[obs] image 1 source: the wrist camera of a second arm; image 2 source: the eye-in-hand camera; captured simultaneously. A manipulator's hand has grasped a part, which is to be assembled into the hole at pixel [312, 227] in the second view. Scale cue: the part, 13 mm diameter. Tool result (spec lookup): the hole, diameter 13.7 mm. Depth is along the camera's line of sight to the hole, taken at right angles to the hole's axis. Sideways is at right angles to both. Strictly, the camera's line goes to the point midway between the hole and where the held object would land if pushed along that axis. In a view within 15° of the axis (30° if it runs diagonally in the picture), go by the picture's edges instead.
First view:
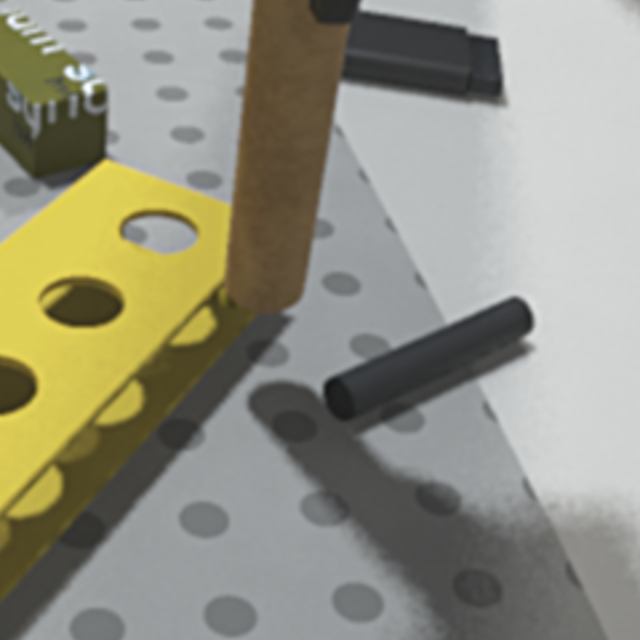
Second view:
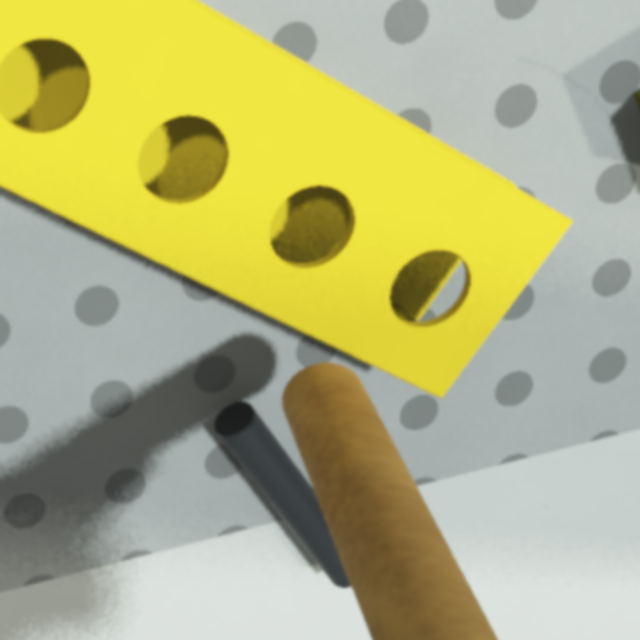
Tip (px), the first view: (264, 282)
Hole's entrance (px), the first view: (81, 301)
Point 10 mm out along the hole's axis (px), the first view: (83, 249)
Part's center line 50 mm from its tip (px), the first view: (299, 26)
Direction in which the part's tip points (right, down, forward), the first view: [-0.05, 0.63, 0.77]
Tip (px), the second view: (323, 398)
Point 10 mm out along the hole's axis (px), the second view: (341, 254)
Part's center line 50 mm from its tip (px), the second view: (421, 615)
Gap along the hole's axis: 3.0 mm
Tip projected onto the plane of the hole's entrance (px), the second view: (315, 389)
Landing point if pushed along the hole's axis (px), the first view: (262, 297)

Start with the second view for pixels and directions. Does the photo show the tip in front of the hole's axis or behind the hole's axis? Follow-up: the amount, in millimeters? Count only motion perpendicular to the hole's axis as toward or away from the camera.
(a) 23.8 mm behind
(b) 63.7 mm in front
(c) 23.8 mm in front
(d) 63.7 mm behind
a

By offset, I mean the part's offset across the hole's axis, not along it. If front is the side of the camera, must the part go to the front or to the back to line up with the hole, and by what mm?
To the front, 23.8 mm.

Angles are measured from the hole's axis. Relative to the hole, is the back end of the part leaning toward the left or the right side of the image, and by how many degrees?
Toward the left side, 7 degrees

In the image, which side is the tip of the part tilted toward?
Right

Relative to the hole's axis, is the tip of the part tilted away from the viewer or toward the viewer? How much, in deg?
Away, 9°

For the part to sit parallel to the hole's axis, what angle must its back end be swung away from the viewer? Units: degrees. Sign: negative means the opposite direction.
9
